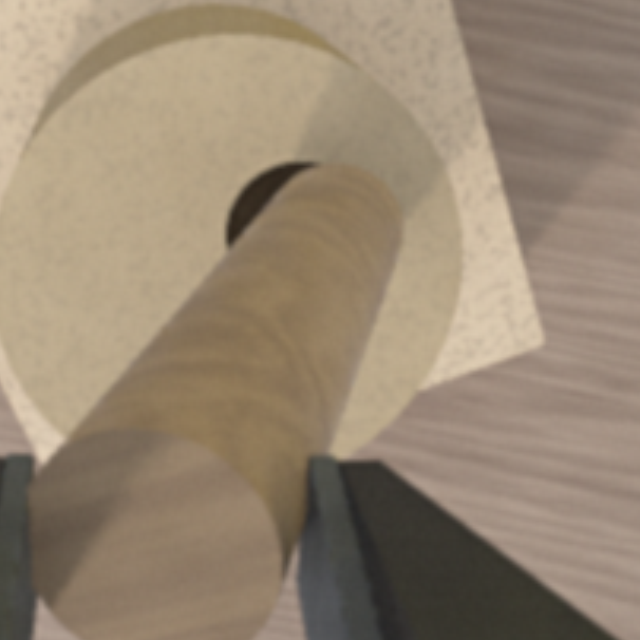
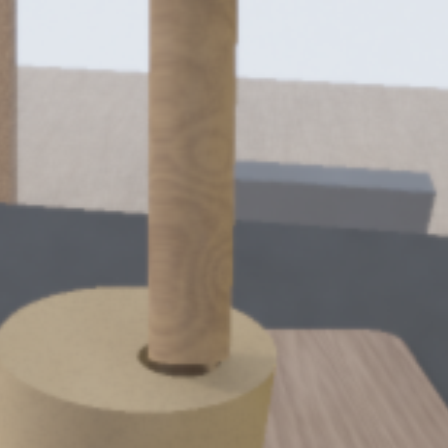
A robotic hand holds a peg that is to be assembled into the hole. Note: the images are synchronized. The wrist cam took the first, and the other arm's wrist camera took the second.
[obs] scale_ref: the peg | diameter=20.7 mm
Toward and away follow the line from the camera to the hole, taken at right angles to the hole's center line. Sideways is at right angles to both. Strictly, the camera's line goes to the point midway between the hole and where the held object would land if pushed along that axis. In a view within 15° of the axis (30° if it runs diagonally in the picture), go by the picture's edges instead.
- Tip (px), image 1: [334, 232]
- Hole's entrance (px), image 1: [294, 231]
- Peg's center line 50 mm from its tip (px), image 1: [274, 334]
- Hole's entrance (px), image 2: [178, 357]
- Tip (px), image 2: [189, 356]
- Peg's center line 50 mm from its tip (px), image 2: [191, 152]
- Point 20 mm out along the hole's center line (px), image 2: [185, 286]
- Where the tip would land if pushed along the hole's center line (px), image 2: [187, 367]
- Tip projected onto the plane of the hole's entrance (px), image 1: [331, 227]
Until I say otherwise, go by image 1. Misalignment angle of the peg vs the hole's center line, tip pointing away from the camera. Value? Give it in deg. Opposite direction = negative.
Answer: 9
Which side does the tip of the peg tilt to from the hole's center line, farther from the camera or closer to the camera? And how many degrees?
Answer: Farther, 9 deg
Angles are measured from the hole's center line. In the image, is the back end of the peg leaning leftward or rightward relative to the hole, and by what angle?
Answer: Leftward, 14°
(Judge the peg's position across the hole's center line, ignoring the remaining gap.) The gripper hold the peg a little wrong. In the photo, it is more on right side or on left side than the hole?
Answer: Right side
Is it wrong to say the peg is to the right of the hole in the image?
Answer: No
